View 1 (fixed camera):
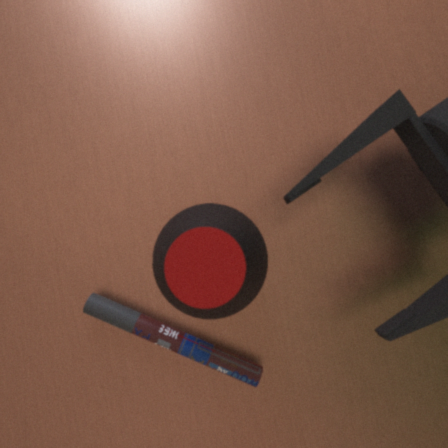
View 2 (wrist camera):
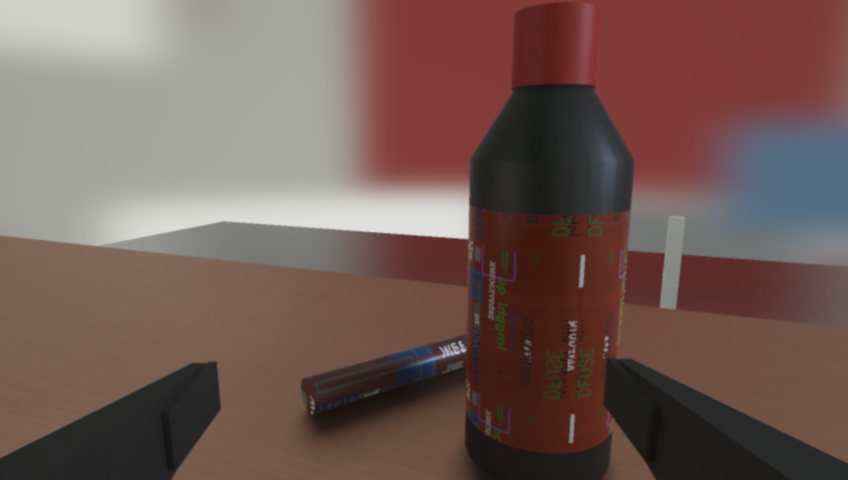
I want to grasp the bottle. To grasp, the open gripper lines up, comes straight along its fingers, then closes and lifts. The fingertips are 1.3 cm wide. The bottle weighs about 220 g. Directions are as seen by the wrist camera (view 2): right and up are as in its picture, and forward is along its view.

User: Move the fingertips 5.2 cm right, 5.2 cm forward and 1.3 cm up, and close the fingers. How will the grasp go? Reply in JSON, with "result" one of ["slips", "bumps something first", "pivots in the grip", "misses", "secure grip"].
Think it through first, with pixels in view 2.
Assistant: Open fingertips: (425, 304) and (694, 302)
Their height above the table: 6.0 cm
Way in: clear.
The fingers overlap it by 2.2 cm from their tips.
Width at the pads: 5.3 cm
Once gripped, the pads press on it about 15° from head-on.
Weight: about 220 g
Center of mass: (543, 281)
The pads can hold that.
Answer: {"result": "secure grip"}

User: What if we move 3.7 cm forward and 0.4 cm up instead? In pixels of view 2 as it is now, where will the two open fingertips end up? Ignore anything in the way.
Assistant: (267, 337) and (562, 335)

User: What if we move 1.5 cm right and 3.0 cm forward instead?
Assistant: (309, 356) and (617, 353)
